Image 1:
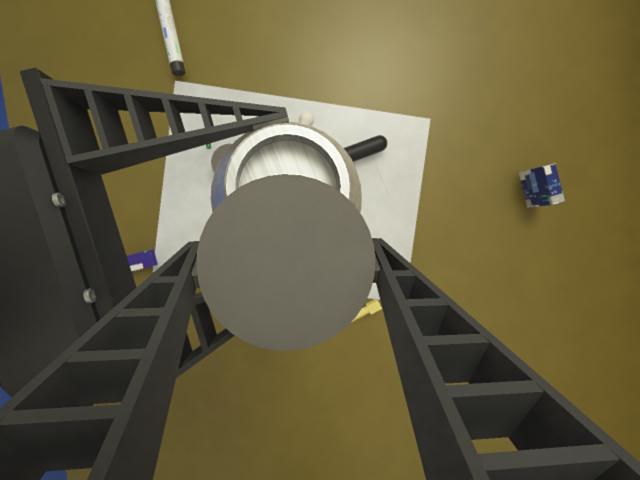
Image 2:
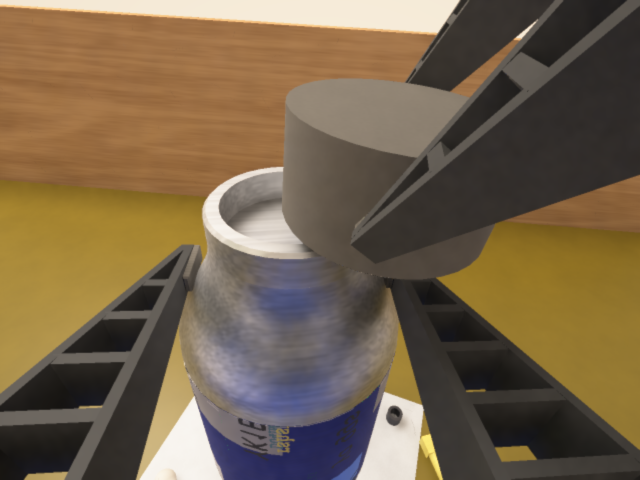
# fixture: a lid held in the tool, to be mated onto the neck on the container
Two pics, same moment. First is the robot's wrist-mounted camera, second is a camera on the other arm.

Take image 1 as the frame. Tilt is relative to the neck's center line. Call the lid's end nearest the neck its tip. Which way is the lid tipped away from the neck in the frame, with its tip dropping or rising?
rising

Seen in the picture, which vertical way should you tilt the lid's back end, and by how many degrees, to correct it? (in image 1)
Up, 3.1°

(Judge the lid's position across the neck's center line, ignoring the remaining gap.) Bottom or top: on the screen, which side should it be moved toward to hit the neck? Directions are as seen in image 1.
top

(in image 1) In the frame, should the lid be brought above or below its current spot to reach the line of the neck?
Above

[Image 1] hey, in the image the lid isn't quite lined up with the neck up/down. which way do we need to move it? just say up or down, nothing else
up
